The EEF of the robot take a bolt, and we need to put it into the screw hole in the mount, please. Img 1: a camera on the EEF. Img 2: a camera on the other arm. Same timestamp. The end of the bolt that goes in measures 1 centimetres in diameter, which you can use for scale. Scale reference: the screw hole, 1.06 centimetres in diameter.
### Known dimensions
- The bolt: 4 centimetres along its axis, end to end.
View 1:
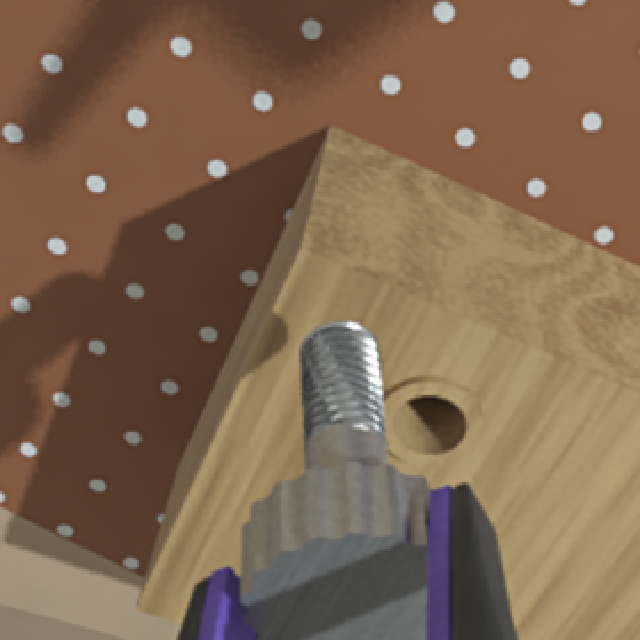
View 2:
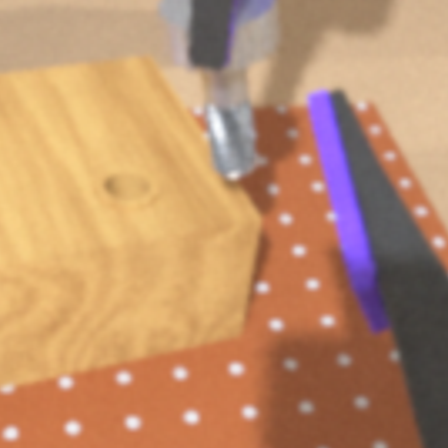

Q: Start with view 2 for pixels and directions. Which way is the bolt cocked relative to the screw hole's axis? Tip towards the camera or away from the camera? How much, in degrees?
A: 0°
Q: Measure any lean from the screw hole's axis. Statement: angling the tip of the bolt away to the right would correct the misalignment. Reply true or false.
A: false
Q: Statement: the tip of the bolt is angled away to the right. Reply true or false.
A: true
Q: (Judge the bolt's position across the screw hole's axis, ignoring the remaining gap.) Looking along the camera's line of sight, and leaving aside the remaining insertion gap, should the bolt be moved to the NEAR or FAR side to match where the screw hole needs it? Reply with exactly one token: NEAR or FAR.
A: FAR
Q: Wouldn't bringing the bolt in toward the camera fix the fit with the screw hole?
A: No
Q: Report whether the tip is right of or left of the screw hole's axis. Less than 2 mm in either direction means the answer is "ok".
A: right
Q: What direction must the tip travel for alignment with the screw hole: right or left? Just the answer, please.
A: left
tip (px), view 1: [339, 348]
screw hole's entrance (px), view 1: [430, 425]
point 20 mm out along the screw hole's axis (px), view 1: [423, 515]
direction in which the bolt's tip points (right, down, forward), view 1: [-0.14, -0.75, 0.65]
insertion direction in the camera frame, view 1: [-0.01, -0.64, 0.77]
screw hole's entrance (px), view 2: [127, 185]
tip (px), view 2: [233, 164]
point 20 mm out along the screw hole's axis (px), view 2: [132, 114]
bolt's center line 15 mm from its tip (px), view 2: [227, 107]
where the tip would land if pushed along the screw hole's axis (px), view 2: [226, 212]
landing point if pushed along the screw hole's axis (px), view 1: [349, 291]
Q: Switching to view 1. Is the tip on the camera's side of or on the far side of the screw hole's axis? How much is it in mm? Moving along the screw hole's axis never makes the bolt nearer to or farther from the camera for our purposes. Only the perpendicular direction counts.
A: 20 mm to the camera's side
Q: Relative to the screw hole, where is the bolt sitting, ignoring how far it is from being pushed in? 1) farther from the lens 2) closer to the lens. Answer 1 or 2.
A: 2
